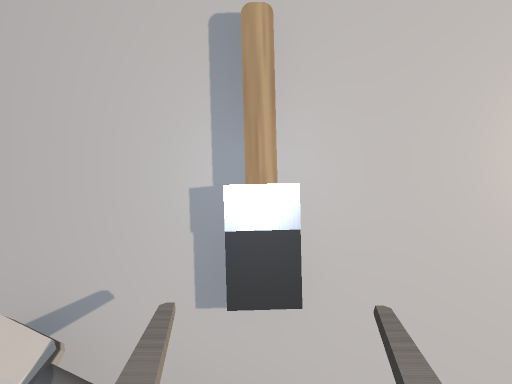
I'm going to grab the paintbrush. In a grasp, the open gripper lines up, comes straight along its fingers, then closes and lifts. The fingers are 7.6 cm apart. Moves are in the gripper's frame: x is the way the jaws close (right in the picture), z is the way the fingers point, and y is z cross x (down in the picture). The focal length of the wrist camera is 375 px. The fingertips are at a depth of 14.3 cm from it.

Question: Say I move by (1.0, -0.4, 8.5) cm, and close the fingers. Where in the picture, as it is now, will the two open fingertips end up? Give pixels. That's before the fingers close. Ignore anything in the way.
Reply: (220, 184) and (353, 187)

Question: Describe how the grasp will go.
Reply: It's held firmly, and lifts cleanly.
